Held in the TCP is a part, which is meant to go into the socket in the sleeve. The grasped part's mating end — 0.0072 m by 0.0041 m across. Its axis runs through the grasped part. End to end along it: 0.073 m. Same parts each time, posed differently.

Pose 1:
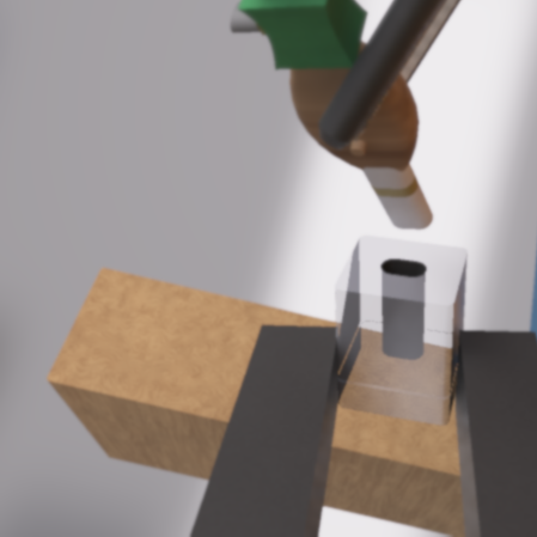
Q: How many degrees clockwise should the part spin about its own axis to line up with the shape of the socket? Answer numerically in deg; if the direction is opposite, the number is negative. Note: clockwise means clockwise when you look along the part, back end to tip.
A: 0
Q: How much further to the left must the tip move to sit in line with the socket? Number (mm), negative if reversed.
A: 1.4
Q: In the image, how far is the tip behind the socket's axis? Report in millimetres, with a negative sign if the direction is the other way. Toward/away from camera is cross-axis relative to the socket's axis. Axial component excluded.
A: -0.2
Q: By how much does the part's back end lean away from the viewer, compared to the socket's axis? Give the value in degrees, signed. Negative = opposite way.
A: -32
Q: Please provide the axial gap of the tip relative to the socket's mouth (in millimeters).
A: 9.7 mm

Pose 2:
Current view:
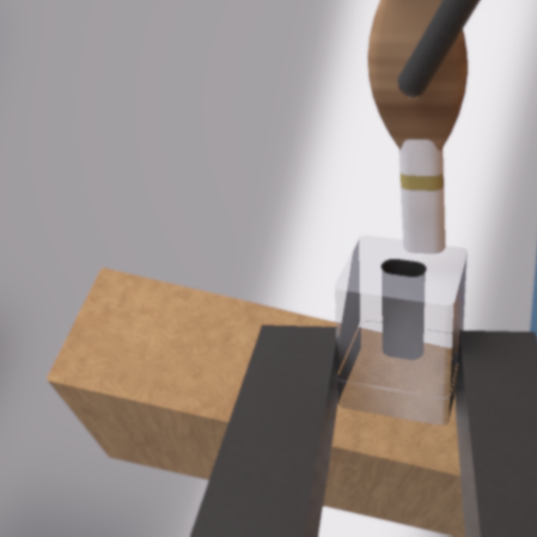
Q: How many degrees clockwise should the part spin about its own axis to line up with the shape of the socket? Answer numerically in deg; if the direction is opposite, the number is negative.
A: 3
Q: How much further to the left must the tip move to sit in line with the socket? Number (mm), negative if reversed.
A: 3.5
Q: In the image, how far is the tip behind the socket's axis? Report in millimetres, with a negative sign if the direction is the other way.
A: -0.7
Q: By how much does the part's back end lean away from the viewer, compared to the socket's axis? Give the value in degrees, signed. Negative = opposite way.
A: 3
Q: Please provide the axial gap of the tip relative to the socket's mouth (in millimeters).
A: 4.5 mm

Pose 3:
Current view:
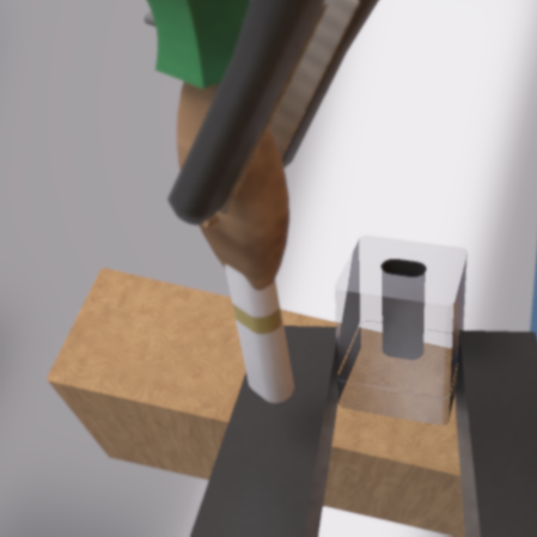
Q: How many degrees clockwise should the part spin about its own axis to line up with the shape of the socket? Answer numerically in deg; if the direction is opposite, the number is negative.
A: -30
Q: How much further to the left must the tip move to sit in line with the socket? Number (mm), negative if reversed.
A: -20.1
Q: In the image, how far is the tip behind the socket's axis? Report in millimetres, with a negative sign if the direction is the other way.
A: -25.9
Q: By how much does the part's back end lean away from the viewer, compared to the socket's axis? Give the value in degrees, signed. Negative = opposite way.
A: 0
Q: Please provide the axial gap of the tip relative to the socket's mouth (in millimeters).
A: 0.4 mm

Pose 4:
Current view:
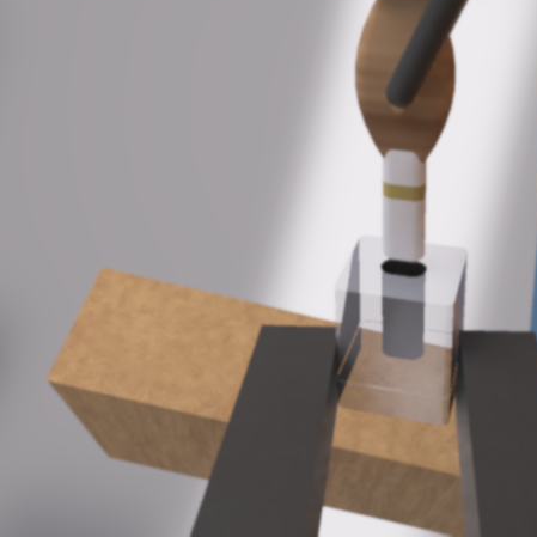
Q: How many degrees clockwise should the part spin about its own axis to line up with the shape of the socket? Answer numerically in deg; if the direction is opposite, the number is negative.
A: 0
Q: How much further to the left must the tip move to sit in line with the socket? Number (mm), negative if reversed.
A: 0.0
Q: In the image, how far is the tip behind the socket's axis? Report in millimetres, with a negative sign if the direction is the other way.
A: 0.0
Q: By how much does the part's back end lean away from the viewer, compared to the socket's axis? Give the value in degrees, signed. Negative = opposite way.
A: 0
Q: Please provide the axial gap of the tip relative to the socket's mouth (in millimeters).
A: 2.8 mm
